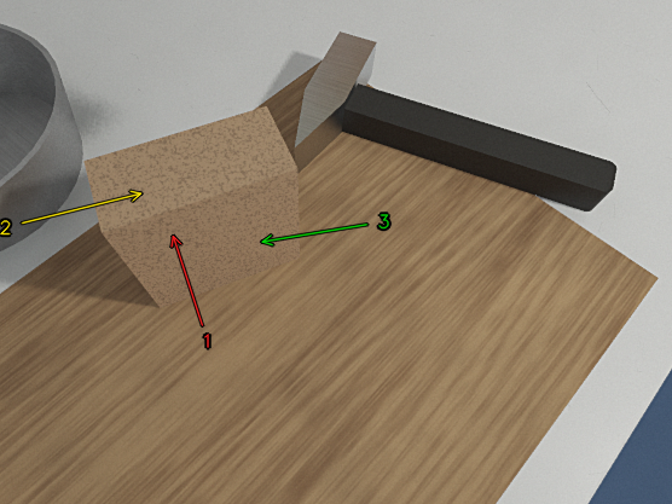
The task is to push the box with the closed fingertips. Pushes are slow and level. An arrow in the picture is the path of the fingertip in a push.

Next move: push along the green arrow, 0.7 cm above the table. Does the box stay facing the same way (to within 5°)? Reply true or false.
true
